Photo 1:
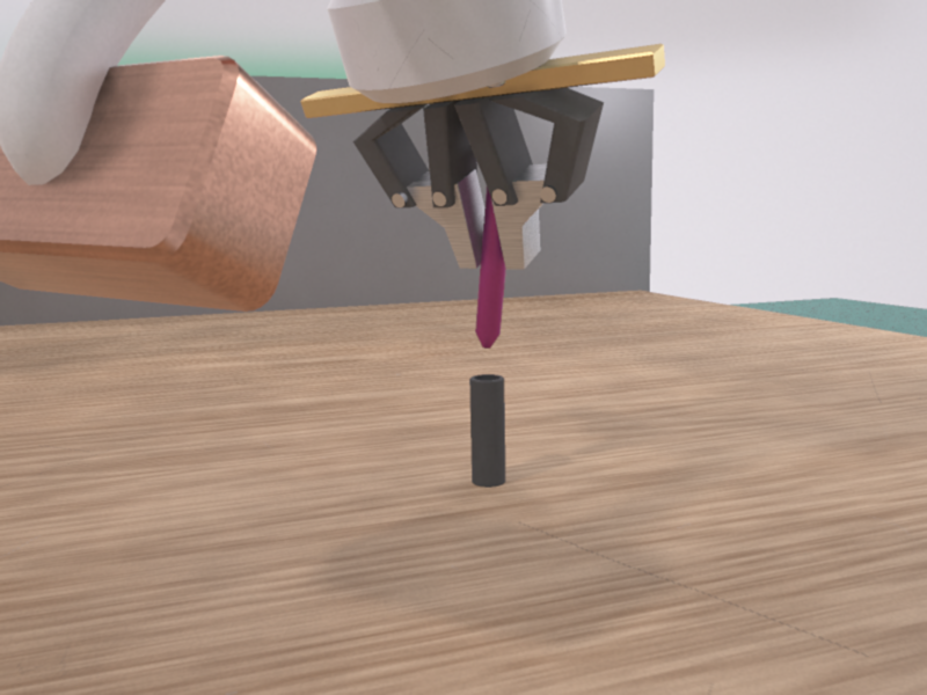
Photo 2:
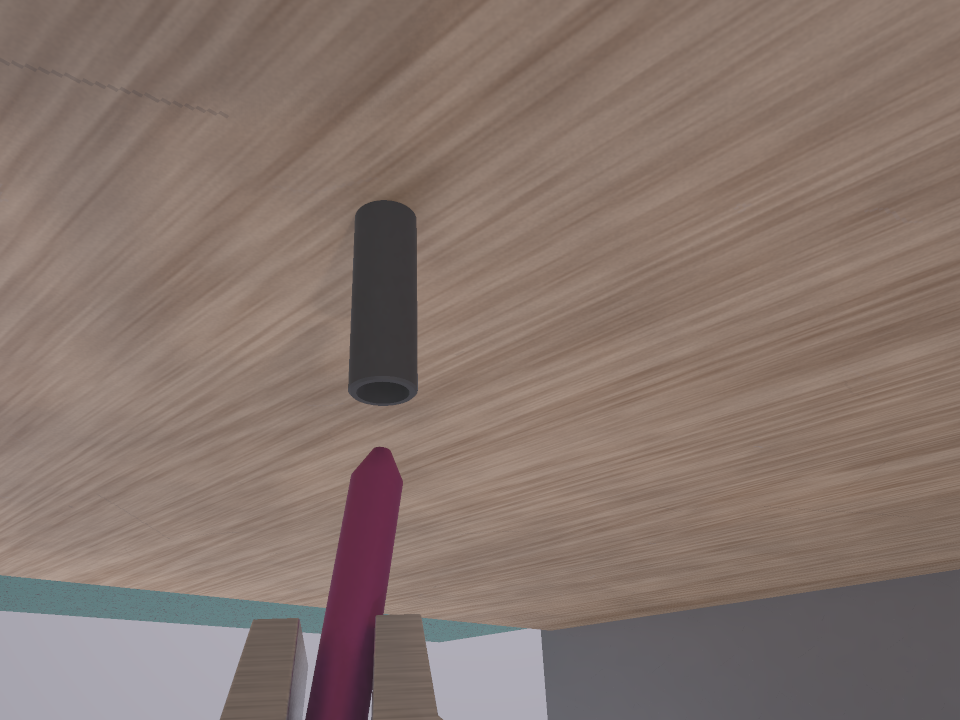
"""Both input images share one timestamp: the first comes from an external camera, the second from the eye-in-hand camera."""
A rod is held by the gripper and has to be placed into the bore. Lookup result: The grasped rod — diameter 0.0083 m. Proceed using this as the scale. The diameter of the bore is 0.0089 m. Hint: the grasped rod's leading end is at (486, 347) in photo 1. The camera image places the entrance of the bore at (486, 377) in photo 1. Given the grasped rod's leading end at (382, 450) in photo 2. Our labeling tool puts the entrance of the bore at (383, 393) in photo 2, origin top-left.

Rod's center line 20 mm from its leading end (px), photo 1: (491, 288)
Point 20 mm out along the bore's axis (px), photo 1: (485, 318)
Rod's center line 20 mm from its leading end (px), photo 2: (361, 574)
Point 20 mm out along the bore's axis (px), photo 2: (381, 509)
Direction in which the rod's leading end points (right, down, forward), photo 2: [0.09, -0.86, 0.50]
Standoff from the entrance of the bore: 10.2 mm
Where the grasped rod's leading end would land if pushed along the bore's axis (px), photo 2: (382, 393)
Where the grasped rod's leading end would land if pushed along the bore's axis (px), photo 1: (487, 377)
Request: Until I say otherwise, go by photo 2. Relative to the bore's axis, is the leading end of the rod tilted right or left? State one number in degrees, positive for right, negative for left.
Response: 8
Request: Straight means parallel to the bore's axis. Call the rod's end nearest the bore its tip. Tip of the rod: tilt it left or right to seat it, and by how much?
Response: Left by 8°
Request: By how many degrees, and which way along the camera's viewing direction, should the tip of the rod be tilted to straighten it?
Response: 3° toward the camera
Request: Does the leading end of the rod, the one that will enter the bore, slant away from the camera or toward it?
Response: away
